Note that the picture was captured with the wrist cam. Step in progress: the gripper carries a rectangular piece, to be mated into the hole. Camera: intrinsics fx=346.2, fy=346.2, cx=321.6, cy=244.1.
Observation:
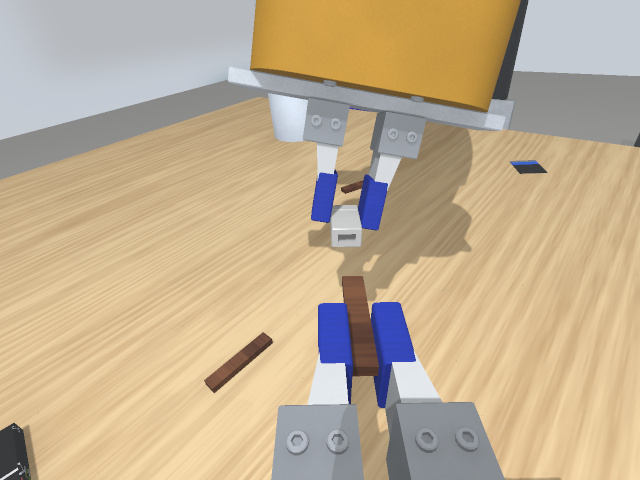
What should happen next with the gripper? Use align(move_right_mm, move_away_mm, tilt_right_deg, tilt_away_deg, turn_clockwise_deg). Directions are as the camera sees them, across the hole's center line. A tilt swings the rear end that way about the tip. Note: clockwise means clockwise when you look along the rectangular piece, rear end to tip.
align(0.0, 0.0, 0, 0, 0)

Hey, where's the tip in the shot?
(352, 280)

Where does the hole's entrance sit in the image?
(346, 238)

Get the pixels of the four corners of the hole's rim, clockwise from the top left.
(337, 234), (355, 234), (355, 242), (337, 242)

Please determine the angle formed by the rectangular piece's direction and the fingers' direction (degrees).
0°

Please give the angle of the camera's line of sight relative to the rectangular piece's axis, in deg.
40°

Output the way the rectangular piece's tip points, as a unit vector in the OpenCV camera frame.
[-0.01, -0.55, 0.83]

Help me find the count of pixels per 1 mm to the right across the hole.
2.3

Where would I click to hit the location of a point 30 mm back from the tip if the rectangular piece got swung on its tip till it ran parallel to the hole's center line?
(361, 344)

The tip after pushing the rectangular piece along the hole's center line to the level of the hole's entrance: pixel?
(346, 238)
